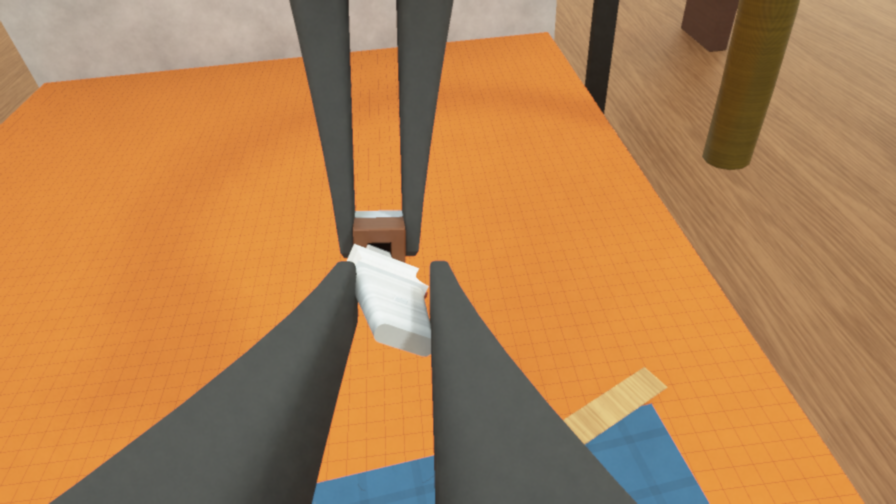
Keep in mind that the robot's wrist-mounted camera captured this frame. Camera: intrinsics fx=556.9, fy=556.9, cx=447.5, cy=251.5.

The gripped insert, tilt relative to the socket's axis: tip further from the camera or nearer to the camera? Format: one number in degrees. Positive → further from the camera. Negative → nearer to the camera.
0
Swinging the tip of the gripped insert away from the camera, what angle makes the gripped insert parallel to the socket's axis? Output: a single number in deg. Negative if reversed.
0
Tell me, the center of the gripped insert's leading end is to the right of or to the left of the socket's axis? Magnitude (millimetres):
left, 1.2 mm
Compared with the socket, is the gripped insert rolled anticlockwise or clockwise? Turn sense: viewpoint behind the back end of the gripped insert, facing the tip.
clockwise
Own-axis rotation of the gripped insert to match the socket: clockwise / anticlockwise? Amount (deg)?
anticlockwise, 25 deg
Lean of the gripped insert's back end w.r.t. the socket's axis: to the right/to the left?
right
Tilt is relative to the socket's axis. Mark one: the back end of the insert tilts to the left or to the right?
right
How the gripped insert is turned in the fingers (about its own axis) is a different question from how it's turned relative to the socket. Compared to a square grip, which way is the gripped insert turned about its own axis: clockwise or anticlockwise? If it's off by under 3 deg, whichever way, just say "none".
clockwise
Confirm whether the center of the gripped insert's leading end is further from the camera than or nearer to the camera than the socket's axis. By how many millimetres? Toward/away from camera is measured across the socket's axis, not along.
further, 0.5 mm
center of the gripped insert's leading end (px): (375, 255)
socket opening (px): (379, 249)
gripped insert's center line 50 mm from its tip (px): (403, 334)
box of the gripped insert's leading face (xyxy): [361, 244, 389, 265]
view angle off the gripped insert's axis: 19 deg
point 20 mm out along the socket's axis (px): (380, 273)
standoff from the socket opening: 3.2 mm
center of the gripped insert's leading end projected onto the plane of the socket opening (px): (375, 251)
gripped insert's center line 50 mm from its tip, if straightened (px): (376, 334)
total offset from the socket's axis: 1.3 mm
